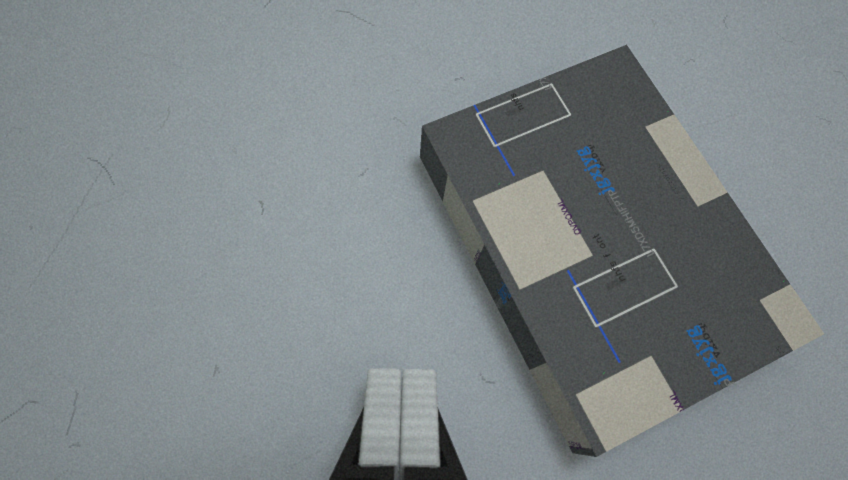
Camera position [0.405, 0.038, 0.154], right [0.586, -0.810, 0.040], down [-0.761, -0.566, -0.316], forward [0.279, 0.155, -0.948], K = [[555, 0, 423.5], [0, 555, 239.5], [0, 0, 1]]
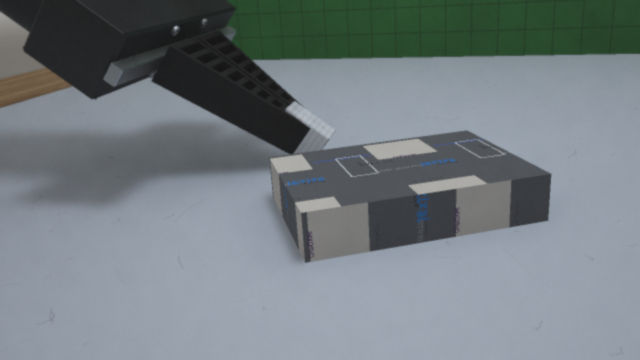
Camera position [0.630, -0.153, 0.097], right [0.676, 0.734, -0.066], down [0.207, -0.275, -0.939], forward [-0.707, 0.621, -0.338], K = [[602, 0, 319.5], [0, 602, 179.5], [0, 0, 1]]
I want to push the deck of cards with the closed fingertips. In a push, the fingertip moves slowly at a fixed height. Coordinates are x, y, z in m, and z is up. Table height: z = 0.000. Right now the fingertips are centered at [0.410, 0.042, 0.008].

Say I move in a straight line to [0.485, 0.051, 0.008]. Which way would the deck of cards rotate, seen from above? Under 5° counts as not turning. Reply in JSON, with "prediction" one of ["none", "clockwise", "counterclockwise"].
{"prediction": "clockwise"}
